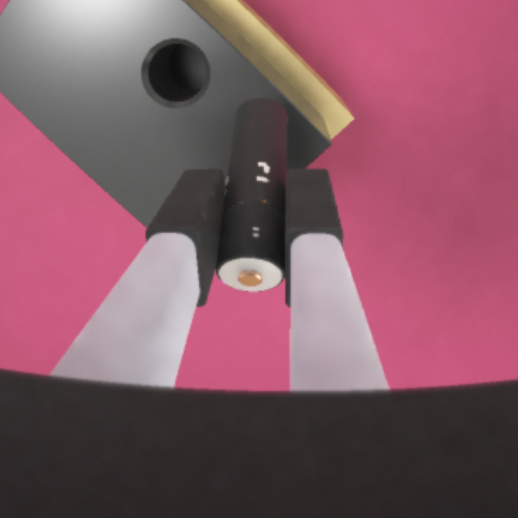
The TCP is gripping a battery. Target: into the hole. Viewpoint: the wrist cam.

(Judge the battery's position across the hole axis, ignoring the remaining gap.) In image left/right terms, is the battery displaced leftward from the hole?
No

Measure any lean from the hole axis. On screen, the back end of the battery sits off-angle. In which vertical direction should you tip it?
Up

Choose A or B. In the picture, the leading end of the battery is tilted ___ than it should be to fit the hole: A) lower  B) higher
B

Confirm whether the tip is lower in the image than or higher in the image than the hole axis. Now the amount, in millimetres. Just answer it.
Lower, 12.1 mm

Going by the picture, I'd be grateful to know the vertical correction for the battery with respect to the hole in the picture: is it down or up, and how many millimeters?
Up, 12.1 mm

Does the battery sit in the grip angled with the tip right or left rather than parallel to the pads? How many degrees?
0 degrees

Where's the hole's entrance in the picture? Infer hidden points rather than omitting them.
(175, 73)

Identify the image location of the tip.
(261, 117)

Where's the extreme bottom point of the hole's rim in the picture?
(176, 102)

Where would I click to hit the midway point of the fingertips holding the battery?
(256, 200)

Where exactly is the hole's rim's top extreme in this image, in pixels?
(173, 43)

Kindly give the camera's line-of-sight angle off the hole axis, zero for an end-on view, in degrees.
15 degrees

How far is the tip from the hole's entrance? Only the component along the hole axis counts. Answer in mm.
Unclear when looking along the axis: roughly 0 to 10 mm. A look from the side would settle it.

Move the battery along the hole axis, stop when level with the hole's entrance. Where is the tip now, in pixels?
(262, 113)

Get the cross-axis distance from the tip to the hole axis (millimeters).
27.6 mm
